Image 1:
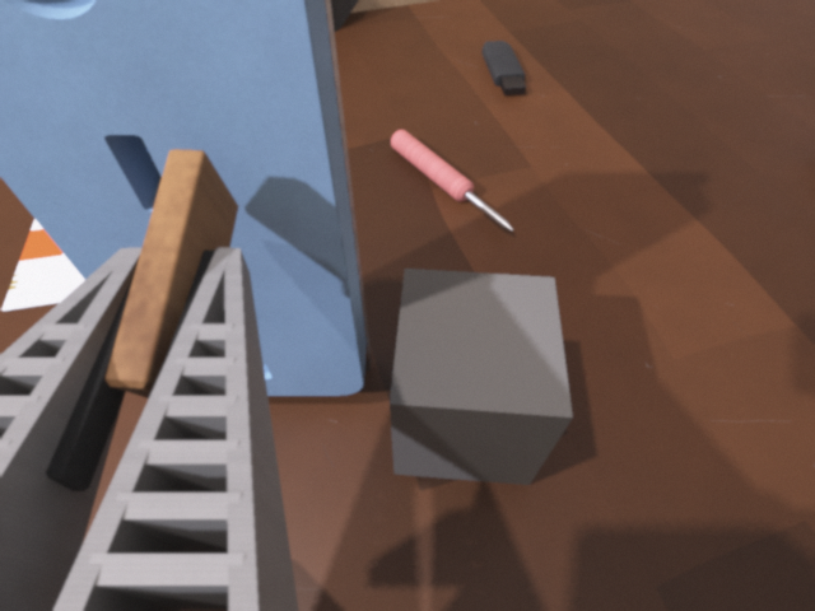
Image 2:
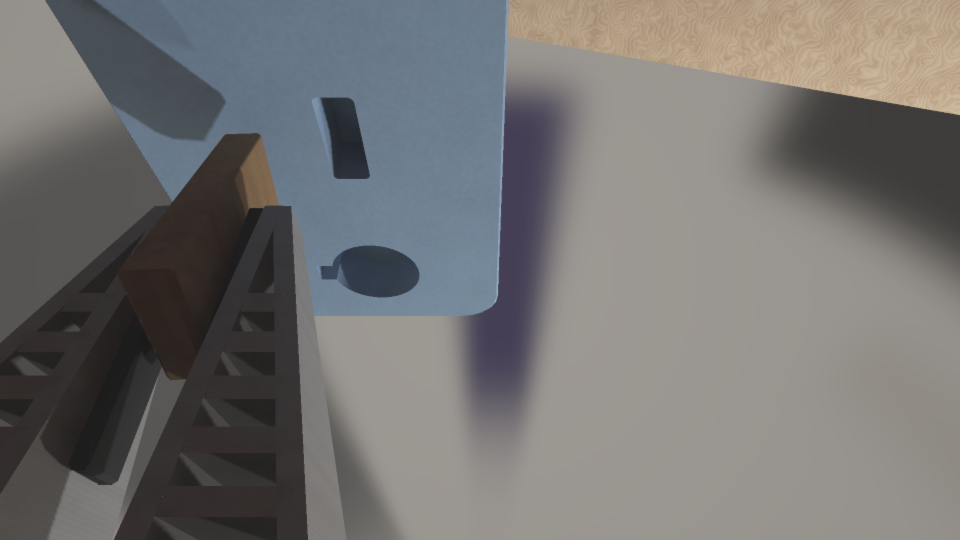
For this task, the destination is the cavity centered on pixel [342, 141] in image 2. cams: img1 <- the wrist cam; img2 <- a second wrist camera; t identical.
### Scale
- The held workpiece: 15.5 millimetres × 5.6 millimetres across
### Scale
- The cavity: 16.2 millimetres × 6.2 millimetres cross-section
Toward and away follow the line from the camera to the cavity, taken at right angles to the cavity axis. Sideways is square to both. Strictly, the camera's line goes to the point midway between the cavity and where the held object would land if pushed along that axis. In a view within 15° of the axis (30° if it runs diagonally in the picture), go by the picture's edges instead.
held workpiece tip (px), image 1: [207, 177]
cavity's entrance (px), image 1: [143, 176]
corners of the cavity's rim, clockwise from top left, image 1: [102, 135], [140, 135], [178, 211], [145, 211]
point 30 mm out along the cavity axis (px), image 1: [72, 315]
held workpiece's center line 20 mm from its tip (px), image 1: [180, 291]
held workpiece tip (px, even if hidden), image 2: [255, 178]
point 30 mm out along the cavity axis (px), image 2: [306, 299]
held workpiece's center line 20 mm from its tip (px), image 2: [215, 250]
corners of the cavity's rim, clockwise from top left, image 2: [310, 97], [353, 97], [370, 179], [334, 179]
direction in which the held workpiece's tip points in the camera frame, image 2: [-0.07, -0.59, 0.80]
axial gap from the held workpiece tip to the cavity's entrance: 4.8 mm
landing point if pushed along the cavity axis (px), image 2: [263, 158]
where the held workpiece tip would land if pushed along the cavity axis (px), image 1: [214, 159]
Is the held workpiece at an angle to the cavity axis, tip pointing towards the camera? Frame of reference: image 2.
no
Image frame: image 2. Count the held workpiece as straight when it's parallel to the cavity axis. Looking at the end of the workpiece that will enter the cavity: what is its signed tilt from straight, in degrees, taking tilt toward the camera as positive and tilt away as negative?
-17°
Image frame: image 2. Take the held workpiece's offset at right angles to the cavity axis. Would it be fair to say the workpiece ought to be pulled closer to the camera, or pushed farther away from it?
pulled
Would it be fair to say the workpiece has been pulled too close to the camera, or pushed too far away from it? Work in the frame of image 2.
pushed
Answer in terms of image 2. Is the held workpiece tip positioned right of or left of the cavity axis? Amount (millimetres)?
10.7 mm left
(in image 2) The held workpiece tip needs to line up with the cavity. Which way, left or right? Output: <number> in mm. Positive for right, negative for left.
10.7
